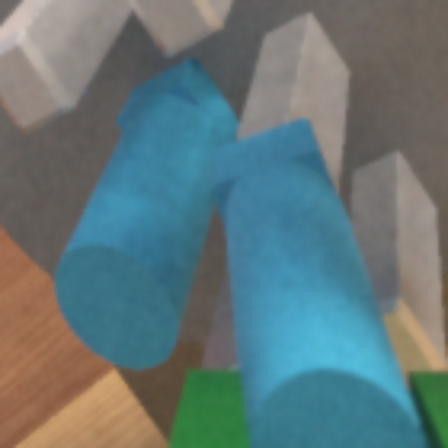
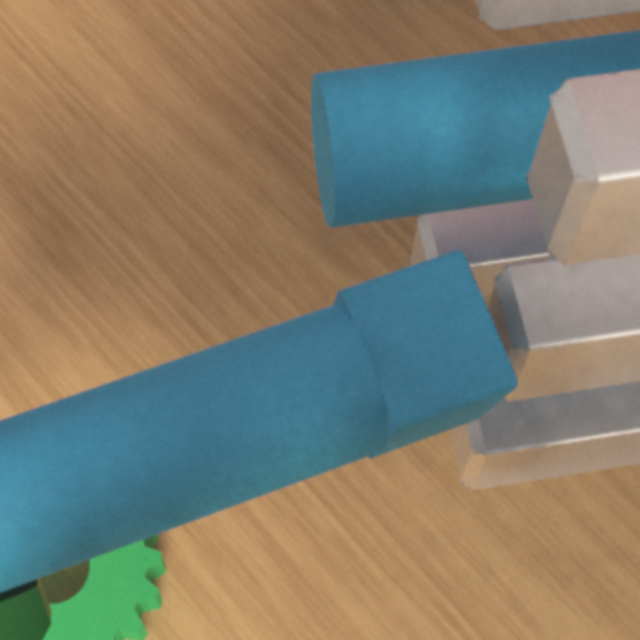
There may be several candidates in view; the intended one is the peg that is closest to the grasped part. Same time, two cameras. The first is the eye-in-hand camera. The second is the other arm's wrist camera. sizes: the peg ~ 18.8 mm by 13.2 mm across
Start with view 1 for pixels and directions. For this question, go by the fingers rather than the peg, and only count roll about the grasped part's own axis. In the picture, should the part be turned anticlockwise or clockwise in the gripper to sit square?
clockwise
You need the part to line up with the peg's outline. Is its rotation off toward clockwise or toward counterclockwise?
It's off toward clockwise.
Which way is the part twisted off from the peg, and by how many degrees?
Clockwise, 12°
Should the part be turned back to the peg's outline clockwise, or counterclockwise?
counterclockwise
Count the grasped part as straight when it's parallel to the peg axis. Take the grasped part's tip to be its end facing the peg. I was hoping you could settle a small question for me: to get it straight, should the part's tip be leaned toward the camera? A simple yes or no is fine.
Yes
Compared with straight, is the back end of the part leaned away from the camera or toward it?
Toward the camera
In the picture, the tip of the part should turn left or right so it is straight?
right
